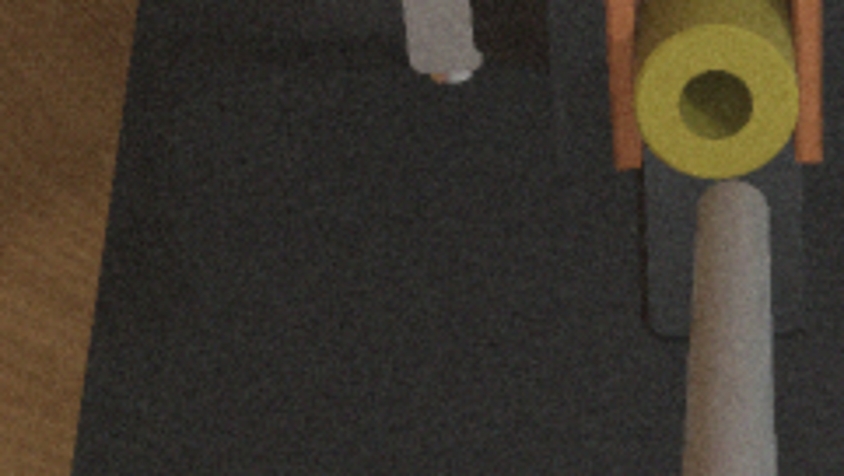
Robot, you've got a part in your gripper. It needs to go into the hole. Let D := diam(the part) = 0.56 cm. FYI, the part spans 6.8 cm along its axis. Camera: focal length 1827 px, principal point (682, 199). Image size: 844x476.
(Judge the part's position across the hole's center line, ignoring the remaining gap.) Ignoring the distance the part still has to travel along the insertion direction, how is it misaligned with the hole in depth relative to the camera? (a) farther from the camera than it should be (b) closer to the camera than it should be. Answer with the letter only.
a
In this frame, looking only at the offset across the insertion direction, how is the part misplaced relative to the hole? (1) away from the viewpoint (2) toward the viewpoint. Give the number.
1
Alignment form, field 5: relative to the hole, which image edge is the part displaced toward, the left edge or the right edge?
Right edge
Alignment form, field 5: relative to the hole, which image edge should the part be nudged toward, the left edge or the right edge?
Left edge
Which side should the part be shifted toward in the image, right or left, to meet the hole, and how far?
Left, 1 mm
